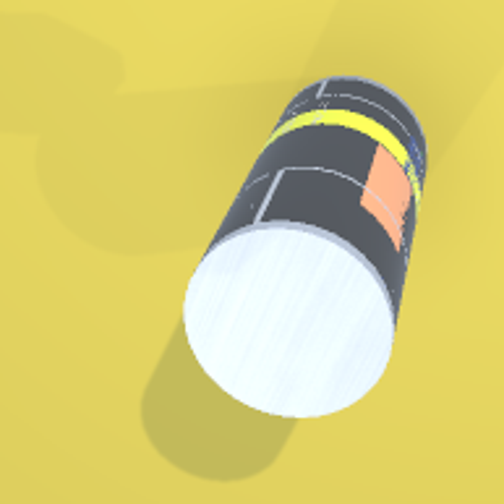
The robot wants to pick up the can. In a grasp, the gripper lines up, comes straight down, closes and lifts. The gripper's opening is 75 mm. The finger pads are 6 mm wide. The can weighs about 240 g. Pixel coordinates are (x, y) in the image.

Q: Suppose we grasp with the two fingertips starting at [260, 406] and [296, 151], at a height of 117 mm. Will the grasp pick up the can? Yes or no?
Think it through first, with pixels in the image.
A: Way in: clear.
The fingers overlap it by 17 mm from their tips.
Width at the pads: 52 mm
Once gripped, the pads press on it about 10° from head-on.
Weight: about 240 g
Center of mass: [325, 227], 6 mm horizontally from the middle of where it's gripped
The pads can hold that.
Answer: Yes
